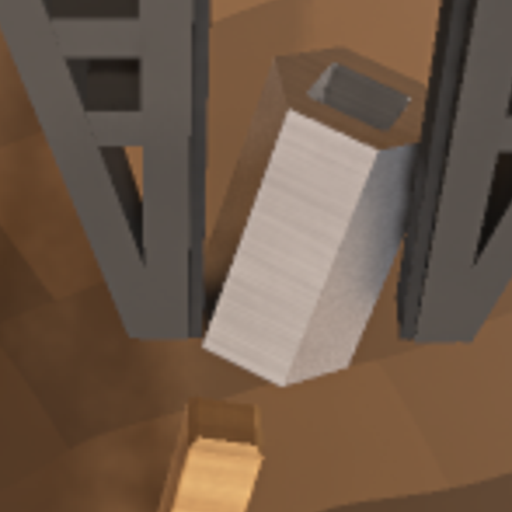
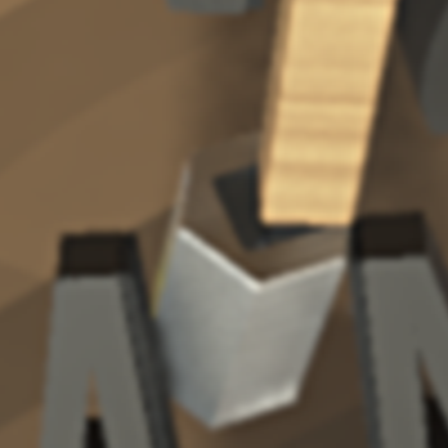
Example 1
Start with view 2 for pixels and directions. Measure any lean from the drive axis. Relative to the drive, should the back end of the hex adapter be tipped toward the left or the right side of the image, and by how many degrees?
Toward the right side, 5 degrees
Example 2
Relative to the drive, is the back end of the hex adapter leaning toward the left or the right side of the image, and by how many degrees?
Toward the left side, 5 degrees
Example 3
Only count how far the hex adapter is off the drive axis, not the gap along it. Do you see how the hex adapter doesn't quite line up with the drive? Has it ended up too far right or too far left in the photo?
It's ended up too far left.
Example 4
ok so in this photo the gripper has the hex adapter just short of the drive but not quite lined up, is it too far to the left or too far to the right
too far to the left
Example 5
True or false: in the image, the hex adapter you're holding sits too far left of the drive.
True
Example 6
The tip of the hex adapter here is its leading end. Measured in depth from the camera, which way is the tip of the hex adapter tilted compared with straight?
Toward the camera
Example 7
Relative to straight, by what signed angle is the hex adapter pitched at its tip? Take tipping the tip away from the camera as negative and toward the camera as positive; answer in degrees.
+3°
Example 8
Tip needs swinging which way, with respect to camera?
Away from the camera.
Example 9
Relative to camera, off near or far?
Far
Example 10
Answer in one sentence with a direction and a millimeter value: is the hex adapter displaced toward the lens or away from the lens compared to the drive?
It is displaced 3 mm away from the lens.
